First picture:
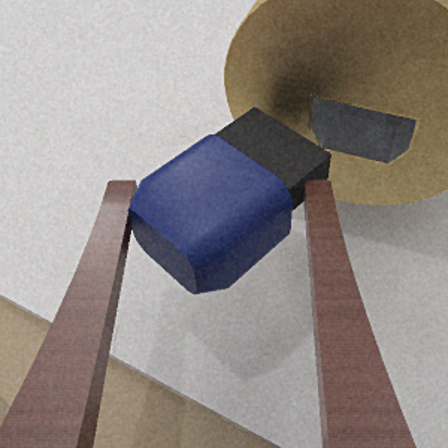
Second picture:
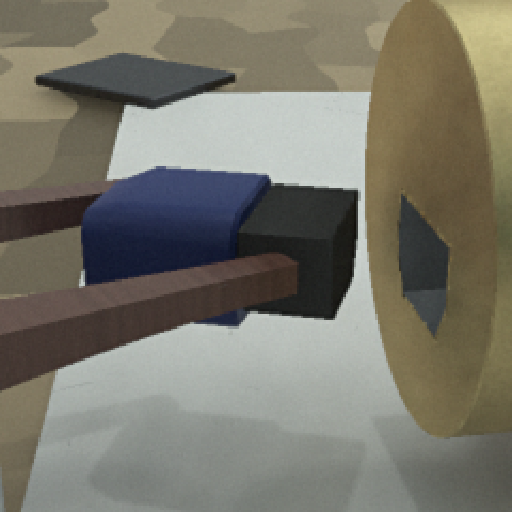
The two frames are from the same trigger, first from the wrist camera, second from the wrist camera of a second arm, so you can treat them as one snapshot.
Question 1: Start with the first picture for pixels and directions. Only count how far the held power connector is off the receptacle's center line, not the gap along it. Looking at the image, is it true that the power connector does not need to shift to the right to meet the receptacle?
No
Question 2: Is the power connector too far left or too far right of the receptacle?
left
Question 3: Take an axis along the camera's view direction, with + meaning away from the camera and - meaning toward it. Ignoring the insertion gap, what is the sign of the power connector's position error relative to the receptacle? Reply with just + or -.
+
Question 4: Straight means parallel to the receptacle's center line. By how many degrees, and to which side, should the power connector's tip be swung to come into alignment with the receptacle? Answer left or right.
24 degrees, left
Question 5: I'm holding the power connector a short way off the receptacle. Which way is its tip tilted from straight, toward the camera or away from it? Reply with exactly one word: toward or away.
toward
